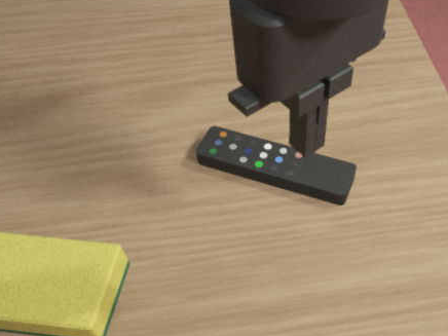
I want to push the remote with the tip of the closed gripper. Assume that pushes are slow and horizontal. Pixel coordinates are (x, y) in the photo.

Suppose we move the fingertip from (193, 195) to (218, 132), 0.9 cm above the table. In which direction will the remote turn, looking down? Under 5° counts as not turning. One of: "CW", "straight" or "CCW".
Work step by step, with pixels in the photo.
In the photo, it goes mostly up.
The center of mass is at (275, 164).
The push's line passes left of the center of mass.
Pushing up, left of the center of mass, turns it clockwise.
Answer: CW
